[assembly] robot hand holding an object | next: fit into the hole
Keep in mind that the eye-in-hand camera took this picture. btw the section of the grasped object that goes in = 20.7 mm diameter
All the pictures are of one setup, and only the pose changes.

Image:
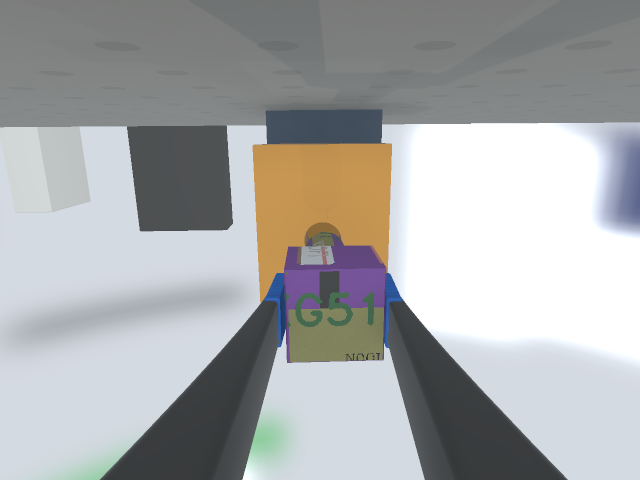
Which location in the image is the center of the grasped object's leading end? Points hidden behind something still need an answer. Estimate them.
[324, 250]
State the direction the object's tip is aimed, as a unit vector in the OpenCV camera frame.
[-0.04, -0.23, 0.97]
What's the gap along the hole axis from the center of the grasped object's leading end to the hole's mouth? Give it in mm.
Unclear when looking along the axis: about 7 to 31 mm. A side view would settle it.

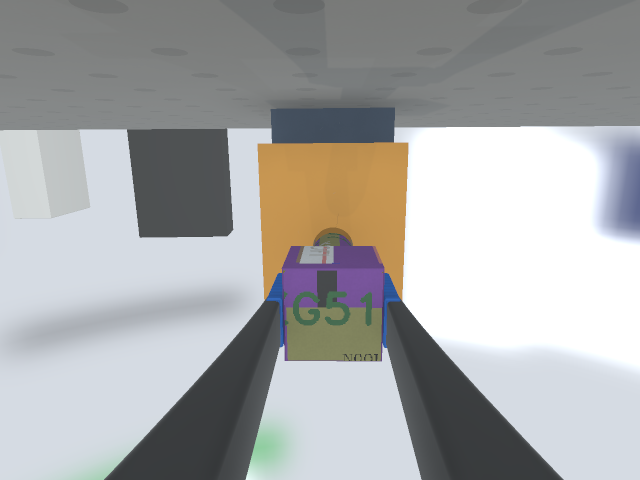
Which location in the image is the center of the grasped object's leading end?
[333, 251]
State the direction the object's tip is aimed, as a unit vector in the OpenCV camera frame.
[0.03, -0.23, 0.97]
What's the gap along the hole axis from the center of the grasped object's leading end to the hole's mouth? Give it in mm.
Unclear when looking along the axis: about 0 to 13 mm. A side view would settle it.

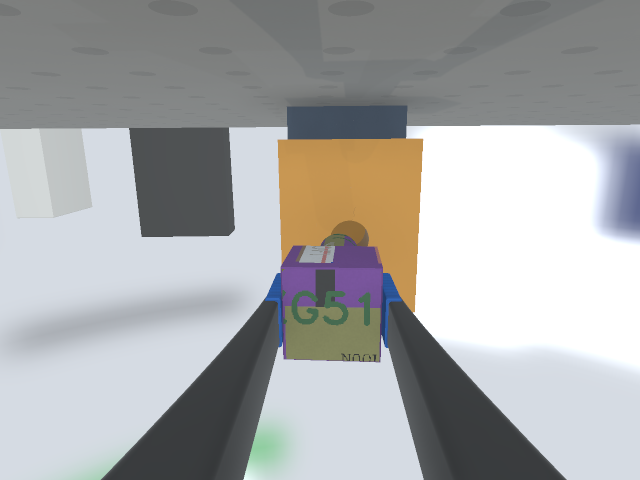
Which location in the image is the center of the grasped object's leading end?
[338, 251]
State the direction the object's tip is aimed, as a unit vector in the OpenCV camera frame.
[0.07, -0.22, 0.97]
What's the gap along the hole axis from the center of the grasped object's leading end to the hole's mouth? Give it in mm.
Unclear when looking along the axis: about 0 to 22 mm. A side view would settle it.

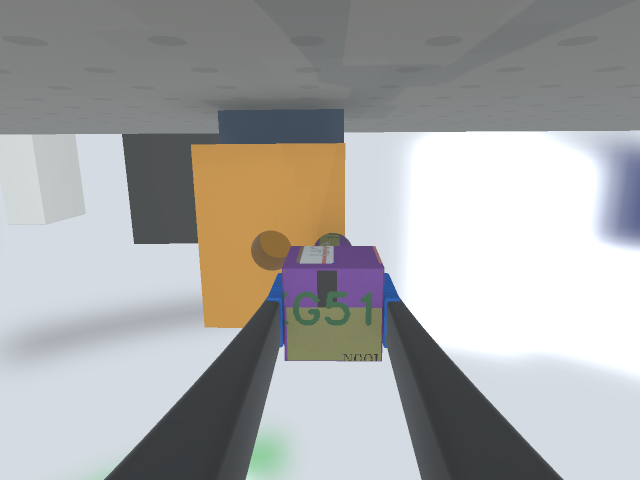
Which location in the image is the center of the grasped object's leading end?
[333, 251]
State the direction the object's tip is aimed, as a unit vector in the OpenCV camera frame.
[0.03, -0.23, 0.97]
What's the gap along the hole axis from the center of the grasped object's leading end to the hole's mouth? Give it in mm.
1 mm

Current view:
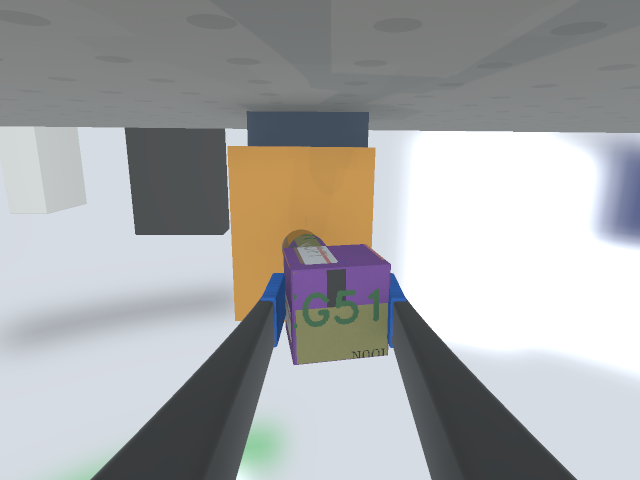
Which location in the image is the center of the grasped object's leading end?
[306, 252]
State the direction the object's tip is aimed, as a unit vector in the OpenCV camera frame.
[-0.18, -0.21, 0.96]
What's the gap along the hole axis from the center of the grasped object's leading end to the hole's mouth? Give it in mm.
13 mm

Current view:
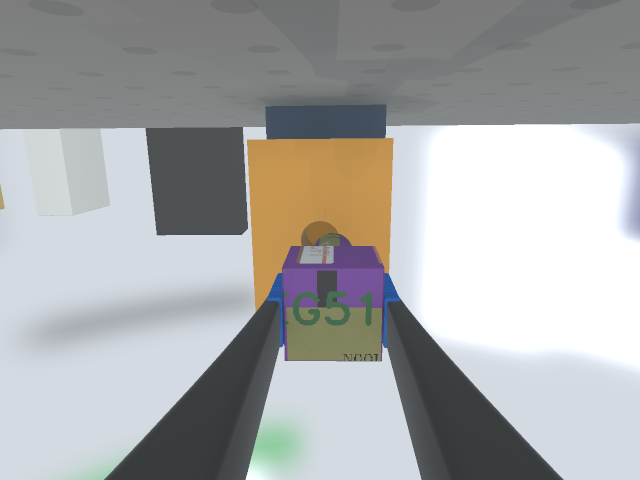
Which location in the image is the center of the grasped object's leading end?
[333, 251]
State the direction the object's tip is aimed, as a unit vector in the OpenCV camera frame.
[0.03, -0.23, 0.97]
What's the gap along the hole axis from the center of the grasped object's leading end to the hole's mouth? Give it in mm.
Unclear when looking along the axis: about 0 to 19 mm. A side view would settle it.

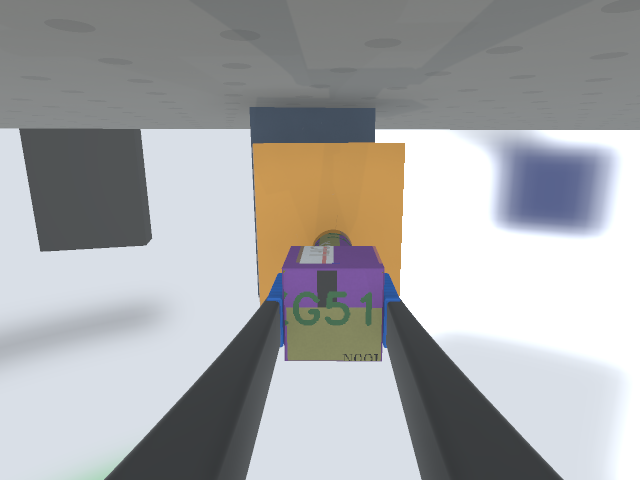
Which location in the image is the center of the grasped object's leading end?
[333, 251]
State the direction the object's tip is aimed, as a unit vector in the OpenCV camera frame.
[0.03, -0.23, 0.97]
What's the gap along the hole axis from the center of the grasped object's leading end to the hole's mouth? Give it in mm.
3 mm

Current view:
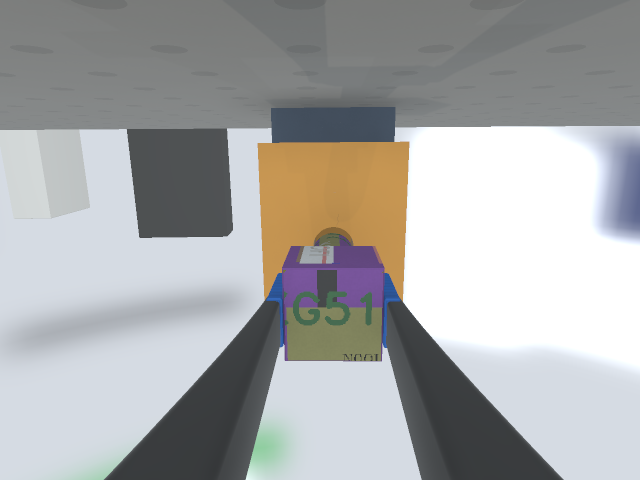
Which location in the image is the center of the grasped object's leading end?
[332, 251]
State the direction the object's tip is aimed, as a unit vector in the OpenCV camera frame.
[0.03, -0.22, 0.97]
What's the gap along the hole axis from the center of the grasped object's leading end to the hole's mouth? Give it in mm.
Unclear when looking along the axis: about 0 to 12 mm. A side view would settle it.
